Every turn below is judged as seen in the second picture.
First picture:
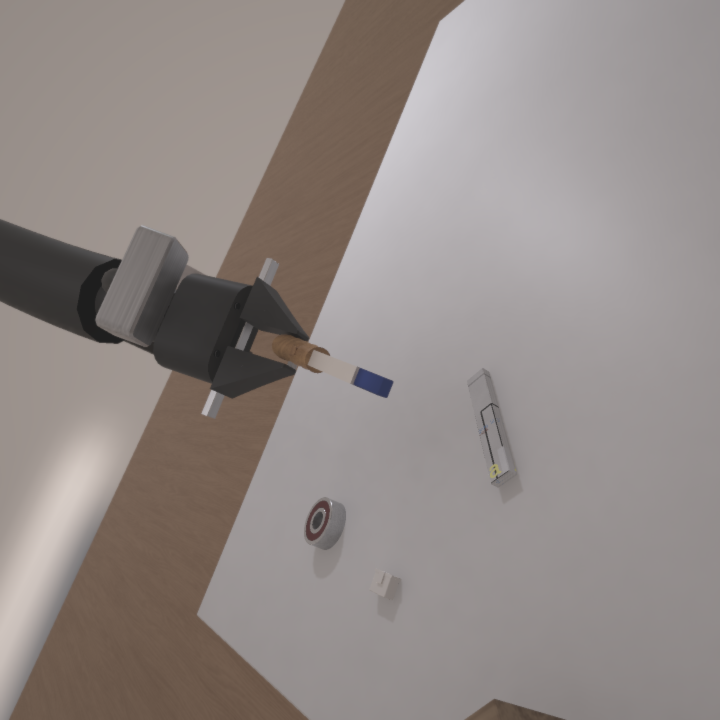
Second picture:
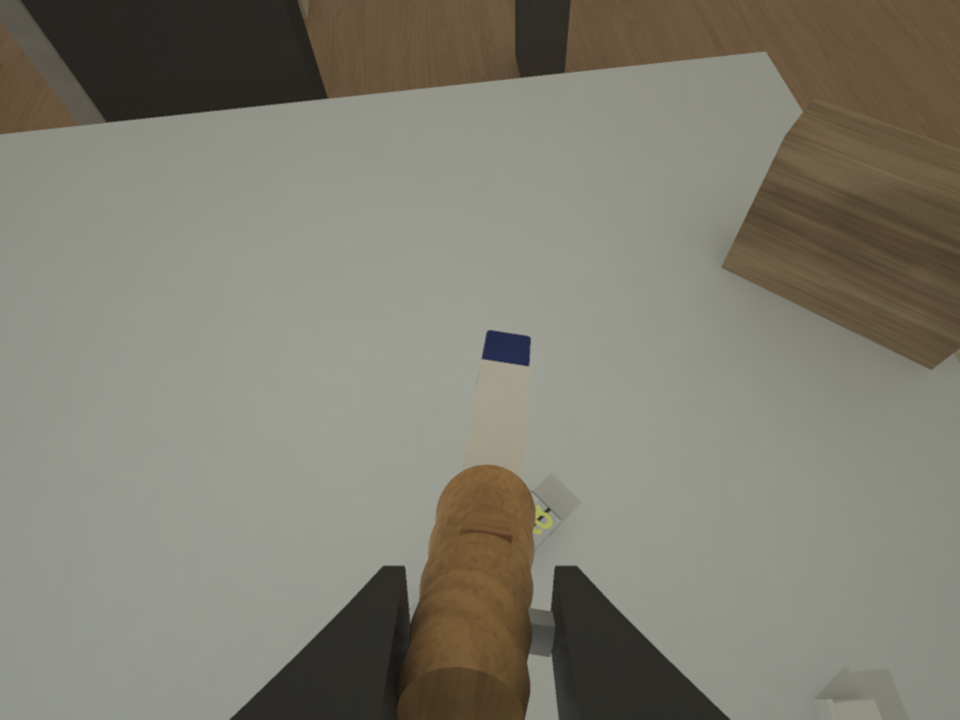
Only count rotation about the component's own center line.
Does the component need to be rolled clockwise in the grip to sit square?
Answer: No

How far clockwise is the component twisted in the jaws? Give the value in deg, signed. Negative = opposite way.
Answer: 7
